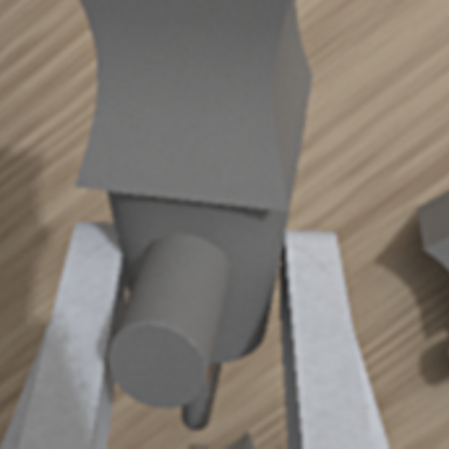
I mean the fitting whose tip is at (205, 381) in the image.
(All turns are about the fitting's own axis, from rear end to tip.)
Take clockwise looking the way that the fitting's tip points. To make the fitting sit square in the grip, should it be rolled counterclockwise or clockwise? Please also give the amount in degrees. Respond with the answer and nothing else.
Counterclockwise, 9.4 degrees
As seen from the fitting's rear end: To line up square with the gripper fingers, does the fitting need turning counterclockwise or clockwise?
Counterclockwise
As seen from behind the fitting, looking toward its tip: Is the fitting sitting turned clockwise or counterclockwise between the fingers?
Clockwise
